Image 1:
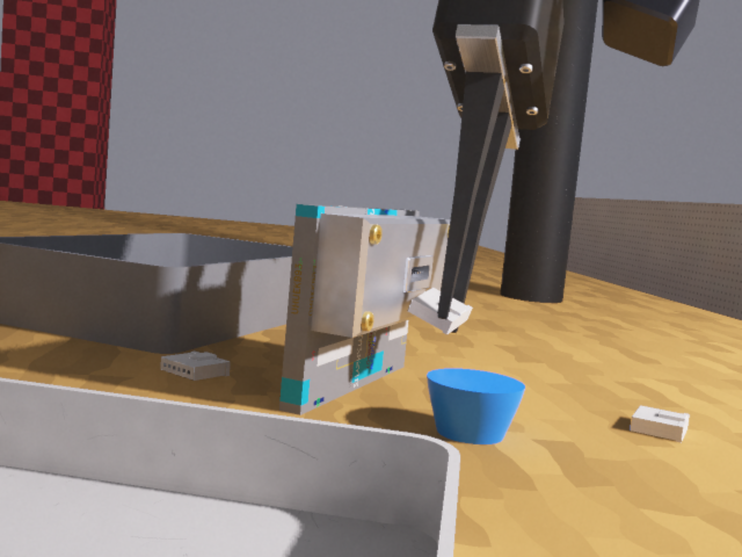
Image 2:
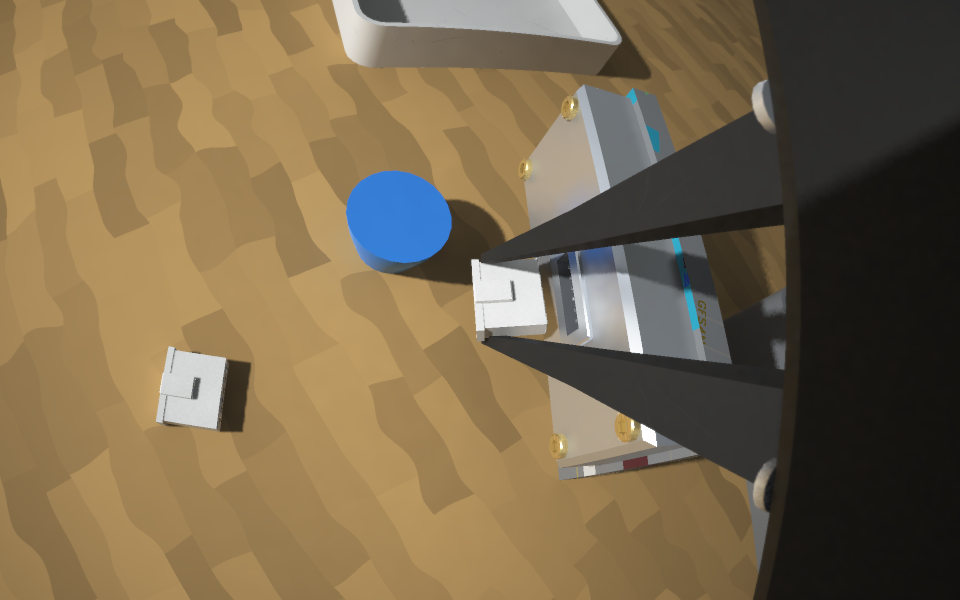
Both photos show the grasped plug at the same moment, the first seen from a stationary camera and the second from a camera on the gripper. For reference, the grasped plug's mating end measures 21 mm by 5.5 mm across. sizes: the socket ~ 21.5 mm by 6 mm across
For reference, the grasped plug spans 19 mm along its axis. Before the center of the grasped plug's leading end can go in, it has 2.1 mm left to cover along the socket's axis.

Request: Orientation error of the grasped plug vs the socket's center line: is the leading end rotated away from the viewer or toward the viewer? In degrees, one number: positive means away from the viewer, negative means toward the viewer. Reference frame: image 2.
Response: -18

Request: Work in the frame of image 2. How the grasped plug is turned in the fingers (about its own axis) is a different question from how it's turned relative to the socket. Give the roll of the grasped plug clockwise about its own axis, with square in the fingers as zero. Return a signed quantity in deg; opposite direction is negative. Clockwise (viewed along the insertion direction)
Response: -32

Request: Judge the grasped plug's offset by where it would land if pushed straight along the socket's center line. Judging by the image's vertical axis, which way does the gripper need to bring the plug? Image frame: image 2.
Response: Up

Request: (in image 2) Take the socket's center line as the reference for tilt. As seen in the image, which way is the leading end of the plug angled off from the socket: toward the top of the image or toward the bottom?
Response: top

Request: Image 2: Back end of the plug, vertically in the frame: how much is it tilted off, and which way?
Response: 9°, down

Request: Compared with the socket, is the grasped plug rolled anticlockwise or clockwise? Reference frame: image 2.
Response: Anticlockwise

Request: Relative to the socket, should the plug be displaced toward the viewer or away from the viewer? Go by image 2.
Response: Toward the viewer

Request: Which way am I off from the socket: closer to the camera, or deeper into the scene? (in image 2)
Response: Deeper into the scene.
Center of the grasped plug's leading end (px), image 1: (420, 298)
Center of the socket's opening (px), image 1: (420, 273)
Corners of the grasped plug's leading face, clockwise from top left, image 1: (411, 298), (432, 287), (427, 298), (407, 310)
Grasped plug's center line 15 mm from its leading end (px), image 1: (452, 316)
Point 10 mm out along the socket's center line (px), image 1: (443, 276)
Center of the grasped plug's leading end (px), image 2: (541, 295)
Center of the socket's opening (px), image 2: (567, 292)
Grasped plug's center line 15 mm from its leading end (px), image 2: (487, 298)
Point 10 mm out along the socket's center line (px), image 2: (532, 289)
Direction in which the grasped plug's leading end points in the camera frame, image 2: [1.00, -0.06, 0.03]
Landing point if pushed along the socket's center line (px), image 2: (548, 295)
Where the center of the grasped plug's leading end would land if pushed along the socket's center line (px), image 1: (415, 298)

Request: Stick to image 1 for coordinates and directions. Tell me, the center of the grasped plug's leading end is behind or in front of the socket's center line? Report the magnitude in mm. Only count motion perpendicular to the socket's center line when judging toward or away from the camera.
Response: In front, 2.1 mm

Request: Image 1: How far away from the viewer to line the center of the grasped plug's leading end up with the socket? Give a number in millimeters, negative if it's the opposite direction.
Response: 2.1
